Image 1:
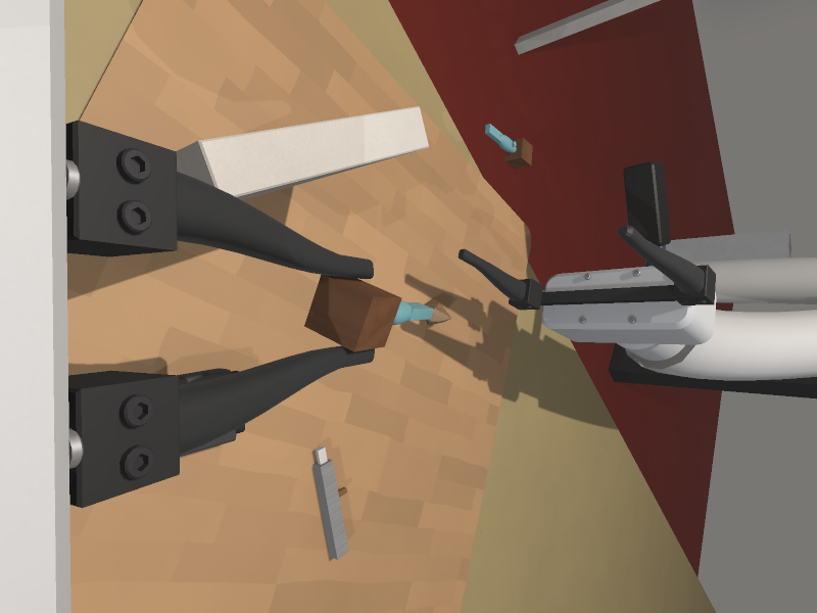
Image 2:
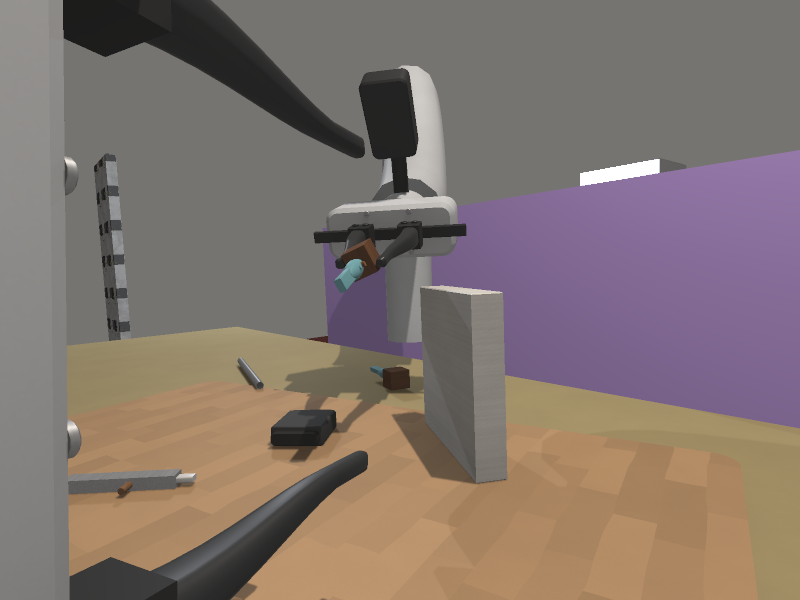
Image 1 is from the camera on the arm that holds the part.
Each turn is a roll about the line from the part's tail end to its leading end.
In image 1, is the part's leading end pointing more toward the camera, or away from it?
Away
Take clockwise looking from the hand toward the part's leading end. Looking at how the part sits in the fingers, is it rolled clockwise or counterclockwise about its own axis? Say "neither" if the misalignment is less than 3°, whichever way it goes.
Clockwise
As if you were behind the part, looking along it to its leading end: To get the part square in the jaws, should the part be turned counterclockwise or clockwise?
Counterclockwise
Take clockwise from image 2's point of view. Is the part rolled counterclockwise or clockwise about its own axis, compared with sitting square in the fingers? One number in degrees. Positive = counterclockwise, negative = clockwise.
+23
